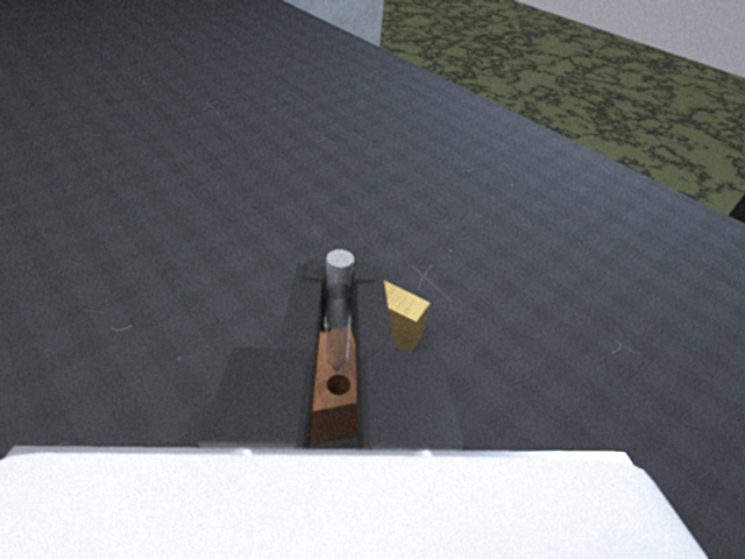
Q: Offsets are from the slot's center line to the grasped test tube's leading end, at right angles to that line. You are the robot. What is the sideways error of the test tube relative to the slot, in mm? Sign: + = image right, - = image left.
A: -1.4 mm
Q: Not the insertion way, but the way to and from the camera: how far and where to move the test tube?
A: 6.2 mm closer to the camera
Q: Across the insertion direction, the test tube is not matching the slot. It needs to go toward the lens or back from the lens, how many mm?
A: Toward the lens, 6.2 mm.
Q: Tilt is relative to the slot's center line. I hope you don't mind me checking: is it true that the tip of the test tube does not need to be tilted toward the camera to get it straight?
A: Yes
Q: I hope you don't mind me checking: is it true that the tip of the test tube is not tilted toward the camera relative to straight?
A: No
